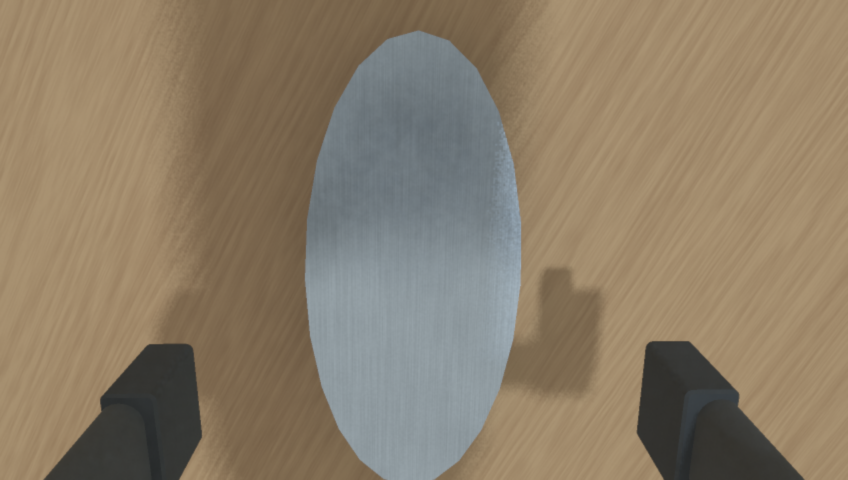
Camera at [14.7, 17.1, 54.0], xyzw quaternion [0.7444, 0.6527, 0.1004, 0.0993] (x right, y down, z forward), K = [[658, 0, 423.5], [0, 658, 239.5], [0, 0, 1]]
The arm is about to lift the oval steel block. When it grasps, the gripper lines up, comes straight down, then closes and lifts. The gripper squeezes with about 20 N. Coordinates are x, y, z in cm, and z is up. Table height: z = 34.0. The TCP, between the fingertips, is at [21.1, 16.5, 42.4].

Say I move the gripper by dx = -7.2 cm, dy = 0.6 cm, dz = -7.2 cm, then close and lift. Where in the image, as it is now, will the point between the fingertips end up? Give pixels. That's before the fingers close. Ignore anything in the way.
[406, 21]

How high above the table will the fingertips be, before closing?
1.2 cm

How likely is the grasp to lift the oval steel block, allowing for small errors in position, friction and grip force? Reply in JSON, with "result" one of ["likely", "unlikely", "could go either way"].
{"result": "unlikely"}
